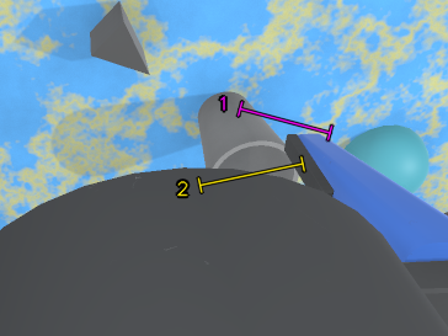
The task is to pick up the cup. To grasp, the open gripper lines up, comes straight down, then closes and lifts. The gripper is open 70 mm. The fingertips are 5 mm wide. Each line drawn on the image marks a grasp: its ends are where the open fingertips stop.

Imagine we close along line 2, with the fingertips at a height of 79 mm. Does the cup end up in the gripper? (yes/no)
yes
